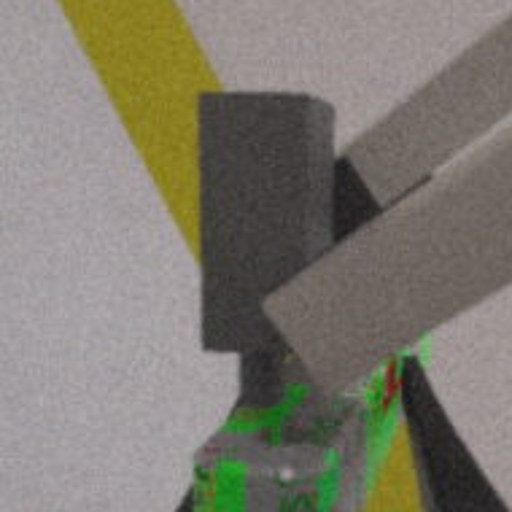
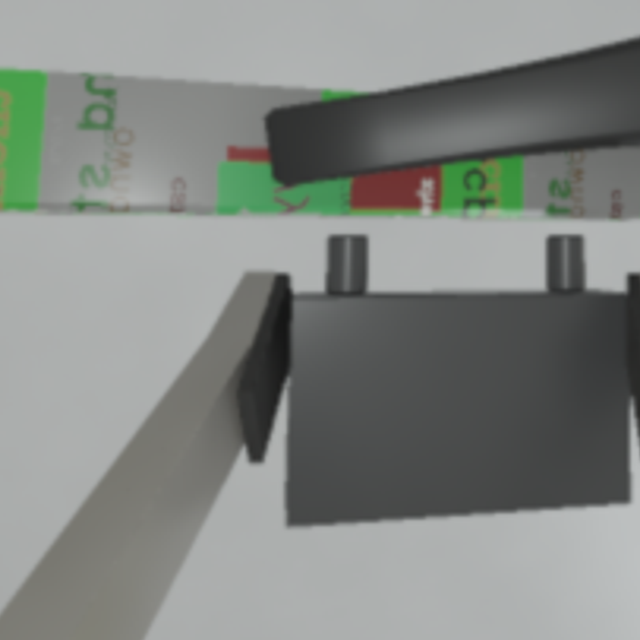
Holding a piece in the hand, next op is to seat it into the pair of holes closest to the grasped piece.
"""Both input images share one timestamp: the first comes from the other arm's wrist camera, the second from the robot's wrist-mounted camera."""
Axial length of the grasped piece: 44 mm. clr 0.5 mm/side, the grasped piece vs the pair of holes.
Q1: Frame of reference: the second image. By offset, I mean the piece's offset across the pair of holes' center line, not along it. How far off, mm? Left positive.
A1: 8 mm
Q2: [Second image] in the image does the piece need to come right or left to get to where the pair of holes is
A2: right
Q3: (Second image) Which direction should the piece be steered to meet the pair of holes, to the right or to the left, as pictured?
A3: It should be steered to the right.
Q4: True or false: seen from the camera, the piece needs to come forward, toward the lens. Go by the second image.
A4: True
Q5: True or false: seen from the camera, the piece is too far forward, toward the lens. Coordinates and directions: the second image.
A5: False
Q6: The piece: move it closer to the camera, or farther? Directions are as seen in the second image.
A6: Closer
